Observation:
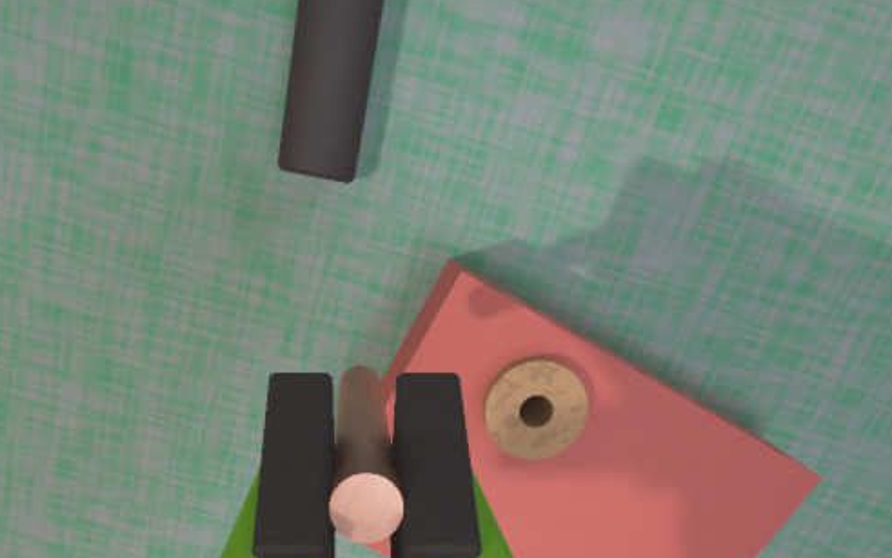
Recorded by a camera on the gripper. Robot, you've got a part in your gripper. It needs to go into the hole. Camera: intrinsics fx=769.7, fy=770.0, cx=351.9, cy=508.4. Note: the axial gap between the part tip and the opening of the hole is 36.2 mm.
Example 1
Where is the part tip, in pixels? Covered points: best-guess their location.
(360, 385)
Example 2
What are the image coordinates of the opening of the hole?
(536, 411)
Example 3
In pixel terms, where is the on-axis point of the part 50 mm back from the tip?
(365, 495)
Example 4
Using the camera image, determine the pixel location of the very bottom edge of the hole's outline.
(534, 427)
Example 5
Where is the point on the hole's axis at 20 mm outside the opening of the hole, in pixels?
(559, 443)
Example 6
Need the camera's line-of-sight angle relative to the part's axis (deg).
10°
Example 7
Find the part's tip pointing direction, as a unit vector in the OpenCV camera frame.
[0.00, -0.33, 0.94]
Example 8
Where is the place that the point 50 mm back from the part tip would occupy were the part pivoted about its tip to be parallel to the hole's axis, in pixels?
(350, 529)
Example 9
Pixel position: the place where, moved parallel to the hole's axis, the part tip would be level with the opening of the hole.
(363, 338)
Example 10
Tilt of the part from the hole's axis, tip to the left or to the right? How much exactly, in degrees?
left, 2°
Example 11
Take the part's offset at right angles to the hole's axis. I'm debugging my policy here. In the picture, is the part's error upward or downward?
Upward
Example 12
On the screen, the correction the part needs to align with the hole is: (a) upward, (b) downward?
(b) downward
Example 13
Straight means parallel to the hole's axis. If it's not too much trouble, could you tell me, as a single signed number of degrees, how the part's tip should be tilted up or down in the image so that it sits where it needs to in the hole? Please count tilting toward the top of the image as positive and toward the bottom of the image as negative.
+4°
